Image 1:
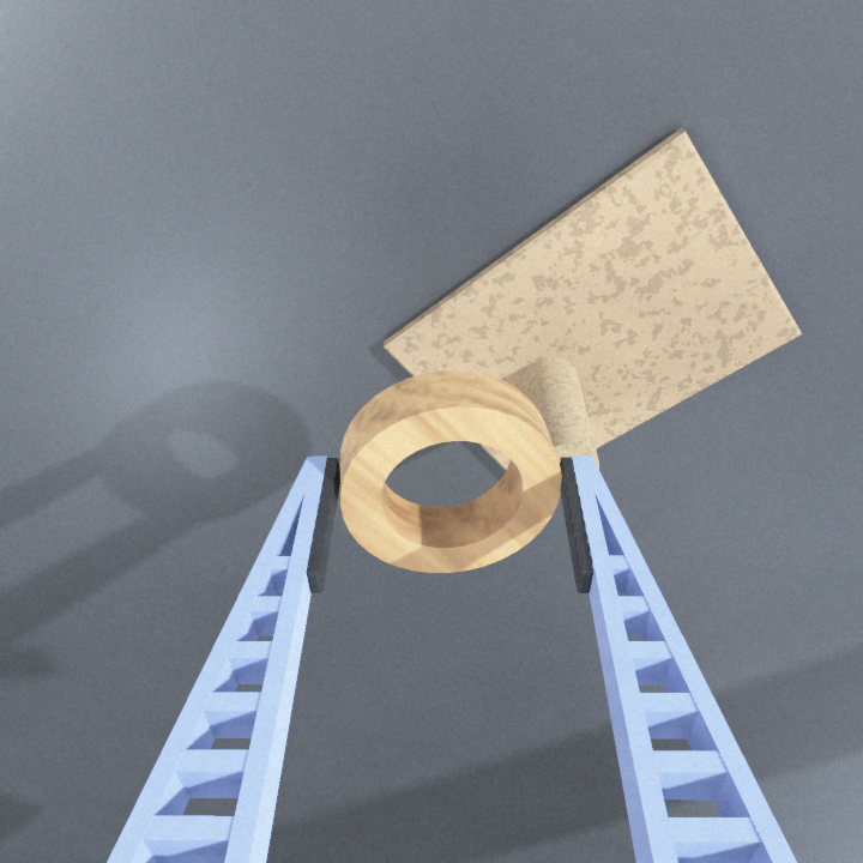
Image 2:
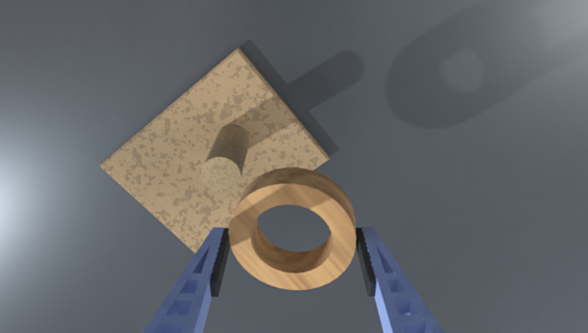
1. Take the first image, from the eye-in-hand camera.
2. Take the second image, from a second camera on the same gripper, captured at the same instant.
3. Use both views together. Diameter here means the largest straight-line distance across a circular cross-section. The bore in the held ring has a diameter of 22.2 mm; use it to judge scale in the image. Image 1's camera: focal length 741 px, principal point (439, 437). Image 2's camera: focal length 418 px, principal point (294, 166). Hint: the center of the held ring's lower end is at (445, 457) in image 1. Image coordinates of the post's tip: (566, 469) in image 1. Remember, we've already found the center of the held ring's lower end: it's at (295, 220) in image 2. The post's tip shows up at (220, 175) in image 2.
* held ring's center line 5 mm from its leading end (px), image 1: (448, 477)
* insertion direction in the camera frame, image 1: [0.01, -0.62, 0.78]
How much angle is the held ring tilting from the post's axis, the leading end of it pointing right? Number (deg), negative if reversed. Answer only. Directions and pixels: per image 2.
7
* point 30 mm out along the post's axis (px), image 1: (591, 600)
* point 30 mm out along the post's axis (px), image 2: (200, 233)
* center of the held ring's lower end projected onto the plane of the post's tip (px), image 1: (445, 425)
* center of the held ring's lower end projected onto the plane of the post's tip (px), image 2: (295, 204)
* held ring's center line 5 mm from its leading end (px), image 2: (293, 230)
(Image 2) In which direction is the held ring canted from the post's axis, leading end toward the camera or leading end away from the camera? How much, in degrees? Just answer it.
toward, 2 degrees
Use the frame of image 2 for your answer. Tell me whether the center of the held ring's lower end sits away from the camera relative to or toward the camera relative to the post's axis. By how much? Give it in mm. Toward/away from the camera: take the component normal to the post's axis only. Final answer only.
away, 6.4 mm
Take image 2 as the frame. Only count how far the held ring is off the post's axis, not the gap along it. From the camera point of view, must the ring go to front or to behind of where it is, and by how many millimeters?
To front, 6.4 mm
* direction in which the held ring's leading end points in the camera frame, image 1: [-0.11, -0.61, 0.78]
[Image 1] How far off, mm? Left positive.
20.6 mm
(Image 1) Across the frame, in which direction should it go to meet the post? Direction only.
right
